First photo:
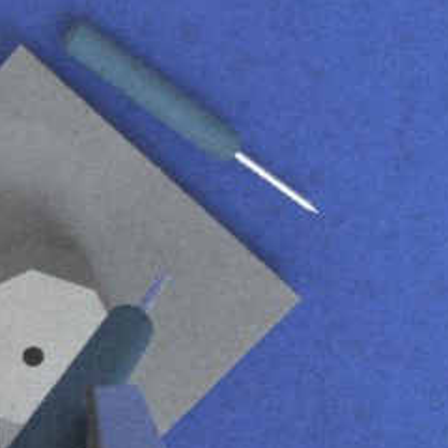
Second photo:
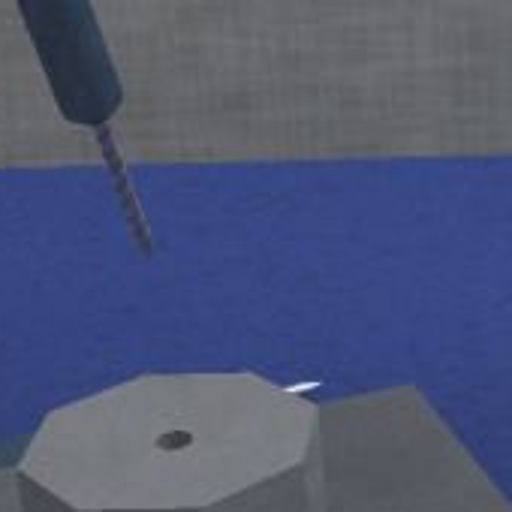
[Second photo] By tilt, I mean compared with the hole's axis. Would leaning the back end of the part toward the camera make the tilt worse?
Yes
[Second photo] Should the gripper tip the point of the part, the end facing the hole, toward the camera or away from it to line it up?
Toward the camera
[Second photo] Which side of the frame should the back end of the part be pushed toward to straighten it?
Right
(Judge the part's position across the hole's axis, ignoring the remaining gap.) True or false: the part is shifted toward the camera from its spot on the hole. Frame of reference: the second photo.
False
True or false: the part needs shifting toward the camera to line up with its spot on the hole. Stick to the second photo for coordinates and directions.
True
